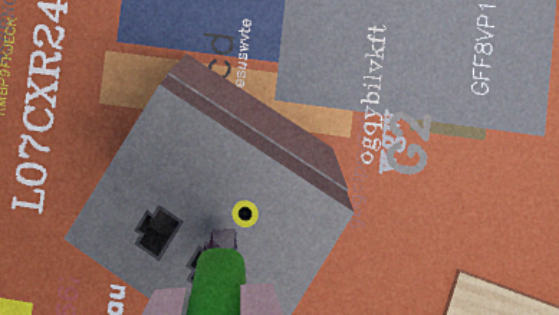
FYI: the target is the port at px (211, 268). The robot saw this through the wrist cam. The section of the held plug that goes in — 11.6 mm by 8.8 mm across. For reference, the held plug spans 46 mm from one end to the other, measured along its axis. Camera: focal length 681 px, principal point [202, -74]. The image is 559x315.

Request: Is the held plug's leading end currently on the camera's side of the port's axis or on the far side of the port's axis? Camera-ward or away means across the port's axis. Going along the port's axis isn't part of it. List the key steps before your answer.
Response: Tip at [225, 249], port at [211, 268]
Gap along the axis ≈ 14.7 mm
Pushed straight in, it lands at [228, 229]
Its miss has a component of 42.0 px towards the camera
Scale that way ≈ 3.42 px/mm
Offset = 42.0 / 3.42 = 12.3 mm
Answer: Camera's side

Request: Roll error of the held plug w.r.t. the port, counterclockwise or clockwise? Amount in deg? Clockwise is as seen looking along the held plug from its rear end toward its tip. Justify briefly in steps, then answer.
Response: Across its tip, its midline runs from [210, 250] to [241, 249]
Matched to the port, that would run from [212, 240] to [239, 258]
So it's rolled about 37° counterclockwise
Answer: Counterclockwise, 37 degrees

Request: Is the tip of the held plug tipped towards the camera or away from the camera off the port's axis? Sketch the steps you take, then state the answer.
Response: Tip at [225, 249]
30 mm back along its center line: [217, 308]
If it were straight, that would be at [218, 301]
The difference has a component of 6.4 px away from the camera
At about 4.38 px/mm, that's 6.4 / 4.38 = 1.5 mm
Its rear end leans asin(1.5 / 30) = 3° that way, so its tip points towards the camera
Answer: Towards

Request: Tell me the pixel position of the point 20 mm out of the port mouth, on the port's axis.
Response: [205, 301]

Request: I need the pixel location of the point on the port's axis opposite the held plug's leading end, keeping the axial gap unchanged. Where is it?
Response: [206, 291]
